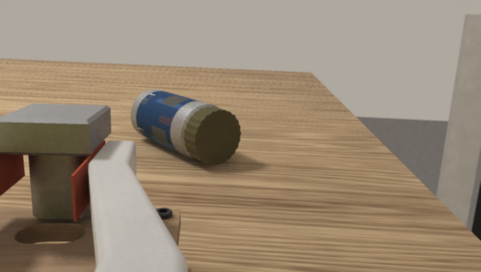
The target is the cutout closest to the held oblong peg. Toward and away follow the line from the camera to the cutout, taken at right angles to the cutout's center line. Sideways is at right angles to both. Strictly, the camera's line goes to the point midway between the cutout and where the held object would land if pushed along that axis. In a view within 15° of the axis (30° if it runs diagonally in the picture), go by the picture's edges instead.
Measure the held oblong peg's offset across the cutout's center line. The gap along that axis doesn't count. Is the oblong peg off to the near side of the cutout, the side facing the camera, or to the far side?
far
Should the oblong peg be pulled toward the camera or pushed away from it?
pulled
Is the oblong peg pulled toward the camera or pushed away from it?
pushed
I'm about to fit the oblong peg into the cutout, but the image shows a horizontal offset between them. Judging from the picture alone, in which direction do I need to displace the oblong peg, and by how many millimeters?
Left, 4.0 mm.
